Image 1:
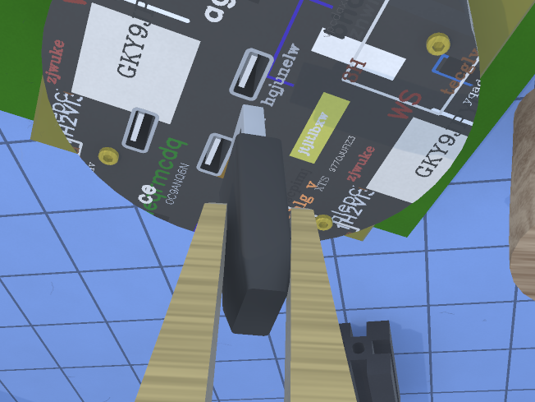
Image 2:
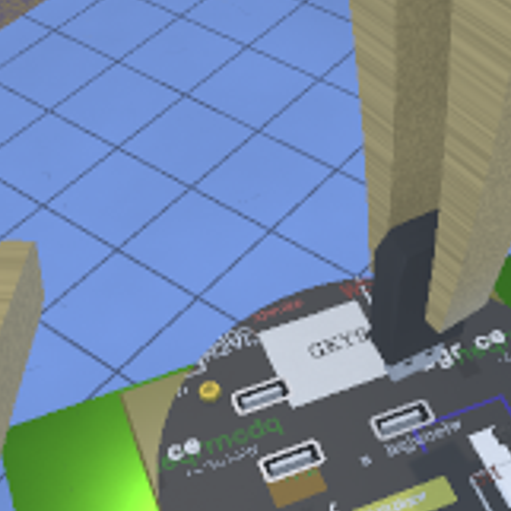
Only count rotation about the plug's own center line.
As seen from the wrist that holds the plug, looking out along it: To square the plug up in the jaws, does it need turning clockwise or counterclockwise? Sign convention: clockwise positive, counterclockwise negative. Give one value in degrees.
-12
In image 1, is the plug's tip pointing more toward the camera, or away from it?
away
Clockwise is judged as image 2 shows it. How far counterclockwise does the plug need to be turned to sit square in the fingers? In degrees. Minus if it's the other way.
12
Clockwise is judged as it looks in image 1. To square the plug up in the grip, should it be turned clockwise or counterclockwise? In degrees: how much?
counterclockwise, 12°
